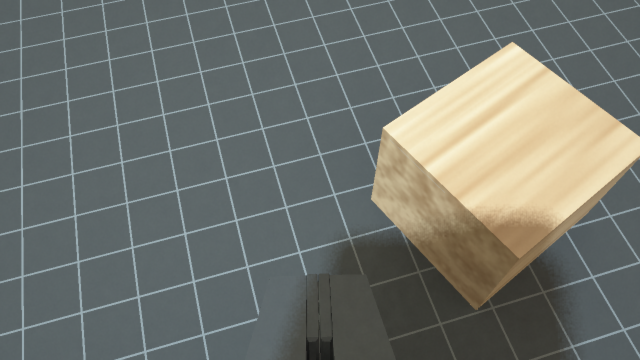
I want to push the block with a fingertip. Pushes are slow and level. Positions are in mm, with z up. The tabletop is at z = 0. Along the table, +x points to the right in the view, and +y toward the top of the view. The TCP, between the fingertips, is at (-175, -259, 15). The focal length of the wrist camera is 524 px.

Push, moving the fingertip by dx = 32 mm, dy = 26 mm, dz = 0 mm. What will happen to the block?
It slides along with almost no turn.
